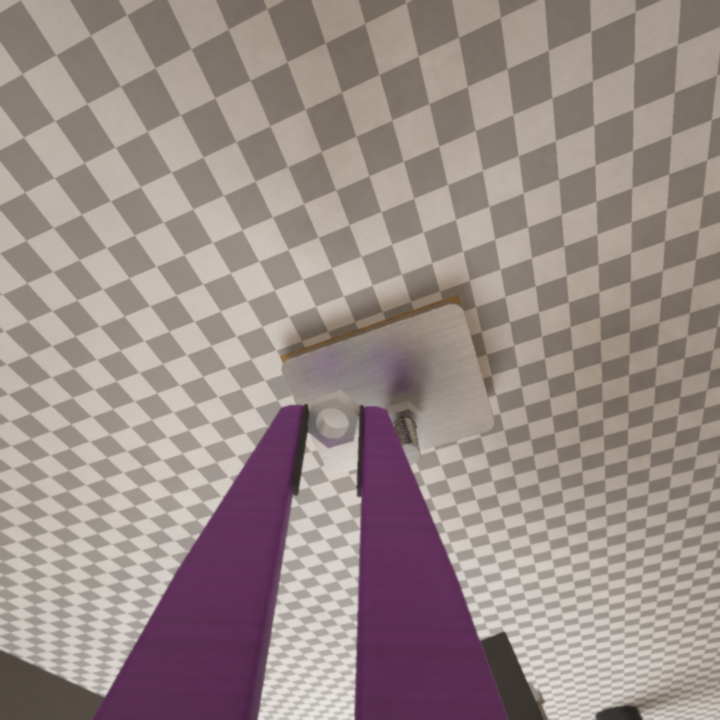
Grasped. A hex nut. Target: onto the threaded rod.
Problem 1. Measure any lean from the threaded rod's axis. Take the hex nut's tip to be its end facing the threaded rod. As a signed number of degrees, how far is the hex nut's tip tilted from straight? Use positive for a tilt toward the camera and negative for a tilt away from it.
-5°
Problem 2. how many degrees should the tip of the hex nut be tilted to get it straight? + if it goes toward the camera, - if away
+5°
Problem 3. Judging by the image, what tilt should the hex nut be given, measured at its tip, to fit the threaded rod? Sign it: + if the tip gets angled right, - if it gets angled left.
-4°
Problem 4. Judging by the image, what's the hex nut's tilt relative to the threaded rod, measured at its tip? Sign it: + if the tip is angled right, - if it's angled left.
4°
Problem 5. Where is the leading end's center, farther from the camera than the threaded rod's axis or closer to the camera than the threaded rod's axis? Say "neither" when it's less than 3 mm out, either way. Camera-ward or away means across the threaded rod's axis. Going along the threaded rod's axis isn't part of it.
closer
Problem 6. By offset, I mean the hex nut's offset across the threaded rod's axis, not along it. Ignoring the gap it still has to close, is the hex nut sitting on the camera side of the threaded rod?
Yes
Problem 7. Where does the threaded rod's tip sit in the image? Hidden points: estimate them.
[407, 455]
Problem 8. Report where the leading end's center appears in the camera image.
[337, 413]
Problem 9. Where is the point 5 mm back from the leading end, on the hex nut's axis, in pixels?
[333, 420]
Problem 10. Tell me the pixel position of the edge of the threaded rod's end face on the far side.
[406, 465]
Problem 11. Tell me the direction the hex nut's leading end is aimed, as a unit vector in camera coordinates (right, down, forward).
[0.12, -0.23, 0.97]
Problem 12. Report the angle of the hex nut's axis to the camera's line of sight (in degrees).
24
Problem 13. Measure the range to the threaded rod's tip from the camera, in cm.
11.5 cm
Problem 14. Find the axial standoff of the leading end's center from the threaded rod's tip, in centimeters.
0.42
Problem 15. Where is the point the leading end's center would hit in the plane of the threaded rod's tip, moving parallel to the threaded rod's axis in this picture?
[338, 407]
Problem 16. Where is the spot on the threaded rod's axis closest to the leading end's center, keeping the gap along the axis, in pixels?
[408, 463]
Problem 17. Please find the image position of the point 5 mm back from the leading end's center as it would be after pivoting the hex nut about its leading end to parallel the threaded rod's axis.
[334, 422]
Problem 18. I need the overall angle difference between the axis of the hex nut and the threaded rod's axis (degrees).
7
